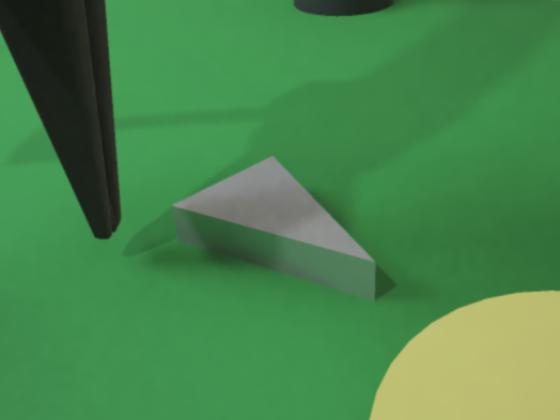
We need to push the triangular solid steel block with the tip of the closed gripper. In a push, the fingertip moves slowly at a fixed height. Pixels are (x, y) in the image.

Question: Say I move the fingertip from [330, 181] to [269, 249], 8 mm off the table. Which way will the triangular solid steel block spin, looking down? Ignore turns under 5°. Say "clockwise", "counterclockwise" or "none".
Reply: clockwise
